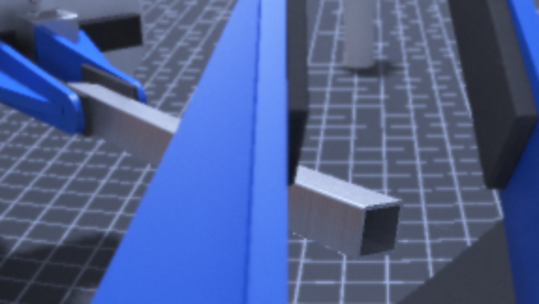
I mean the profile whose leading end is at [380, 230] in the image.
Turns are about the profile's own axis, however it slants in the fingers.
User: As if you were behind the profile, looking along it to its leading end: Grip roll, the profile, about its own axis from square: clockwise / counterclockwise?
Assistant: counterclockwise

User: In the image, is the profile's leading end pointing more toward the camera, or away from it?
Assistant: toward

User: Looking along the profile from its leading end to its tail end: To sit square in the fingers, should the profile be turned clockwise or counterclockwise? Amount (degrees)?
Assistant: 12.6° counterclockwise
